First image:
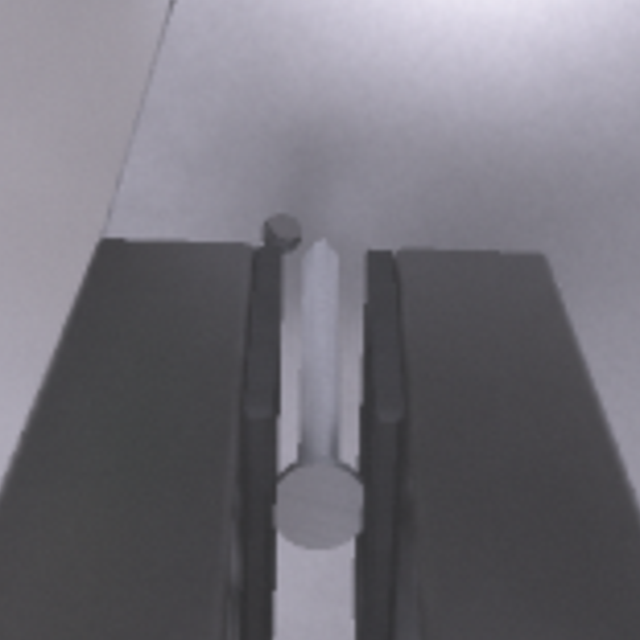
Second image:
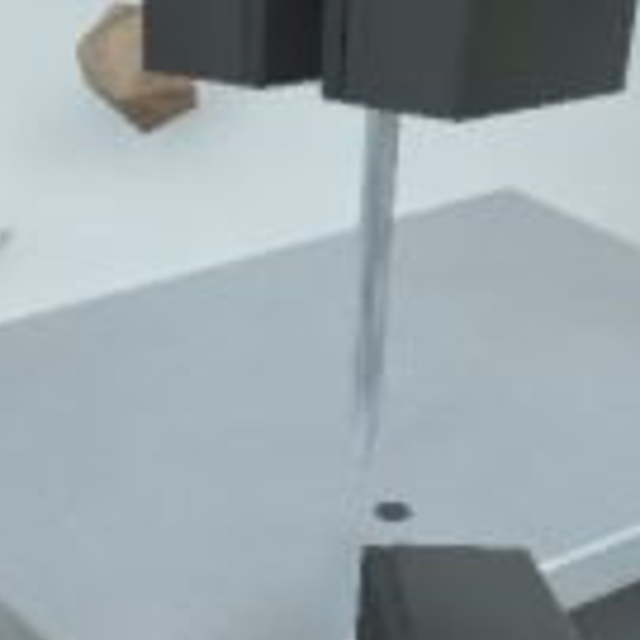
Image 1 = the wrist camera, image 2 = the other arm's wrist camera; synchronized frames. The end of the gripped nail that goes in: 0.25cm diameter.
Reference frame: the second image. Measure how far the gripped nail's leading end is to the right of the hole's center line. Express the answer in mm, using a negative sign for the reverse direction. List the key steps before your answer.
Tip at (360, 469), hole at (392, 511)
Gap along the axis ≈ 2.6 mm
Pushed straight in, it lands at (358, 498)
Its miss has a component of 34.8 px to the left
Scale that way ≈ 13.0 px/mm
Offset = 34.8 / 13.0 = 2.7 mm
Final answer: -2.7
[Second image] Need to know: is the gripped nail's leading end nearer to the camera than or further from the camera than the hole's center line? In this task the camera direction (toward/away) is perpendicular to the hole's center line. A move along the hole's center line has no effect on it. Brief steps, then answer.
The second image: tip at (360, 469), hole at (392, 511)
The first image: tip at (321, 242), hole at (281, 233)
Let g be the gap along the axis, d the offset away from the second image's camera, and s the offset to the right in the second image
s ≈ -2.7 mm
In the second image it looks 3.1 mm out along the axis: 0.87 g + 0.5 d = 3.1
In the first image it looks 2.8 mm across the axis (right is positive): 0.84 d - 0.54 s = 2.8
Solving: g = 2.6 mm, d = 1.6 mm
Final answer: further
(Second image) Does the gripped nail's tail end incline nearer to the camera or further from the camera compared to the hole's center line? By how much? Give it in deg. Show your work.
Tip at (360, 469)
20 mm back along its center line: (377, 206)
If it were straight, that would be at (373, 220)
The difference has a component of 18.5 px further from the camera
At about 5.25 px/mm, that's 18.5 / 5.25 = 3.5 mm
Its tail end leans asin(3.5 / 20) = 10° that way, so its tip points nearer to the camera
Final answer: 10° further
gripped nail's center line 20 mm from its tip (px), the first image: (320, 356)
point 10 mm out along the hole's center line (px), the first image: (266, 264)
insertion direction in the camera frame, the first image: [0.01, -0.29, 0.96]
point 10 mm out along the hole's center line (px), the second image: (400, 393)
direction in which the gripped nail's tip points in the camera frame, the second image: [-0.05, 0.91, 0.41]
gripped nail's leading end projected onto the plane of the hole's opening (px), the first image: (324, 234)
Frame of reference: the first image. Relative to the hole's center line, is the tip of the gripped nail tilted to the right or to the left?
left
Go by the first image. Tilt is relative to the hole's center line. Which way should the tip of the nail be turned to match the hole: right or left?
Right
